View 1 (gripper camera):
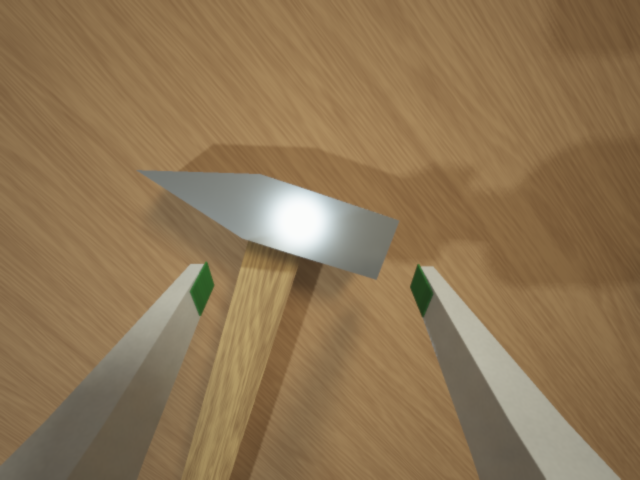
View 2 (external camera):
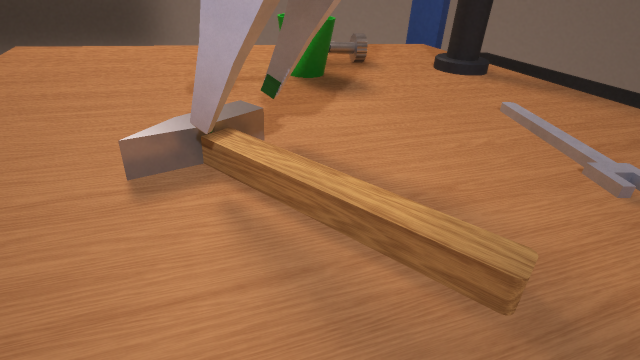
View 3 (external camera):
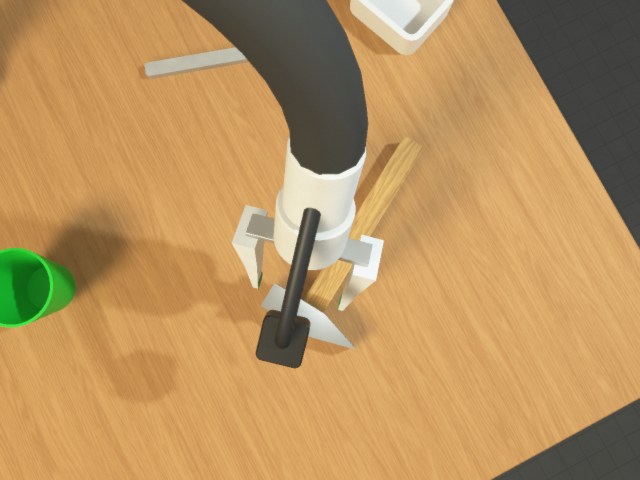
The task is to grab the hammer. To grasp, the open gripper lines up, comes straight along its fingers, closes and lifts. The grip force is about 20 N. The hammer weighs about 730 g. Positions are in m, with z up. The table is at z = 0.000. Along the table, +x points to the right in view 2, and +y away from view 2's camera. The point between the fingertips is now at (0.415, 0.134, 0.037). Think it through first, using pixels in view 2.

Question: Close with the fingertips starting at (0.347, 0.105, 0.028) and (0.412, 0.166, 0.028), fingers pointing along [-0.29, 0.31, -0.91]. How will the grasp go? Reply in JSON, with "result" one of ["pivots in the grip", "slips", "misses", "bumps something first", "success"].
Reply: Open fingertips: (137, 128) and (243, 106)
Their height above the table: 0.028 m
Way in: a finger hits the hammer at (249, 107).
Answer: {"result": "bumps something first"}
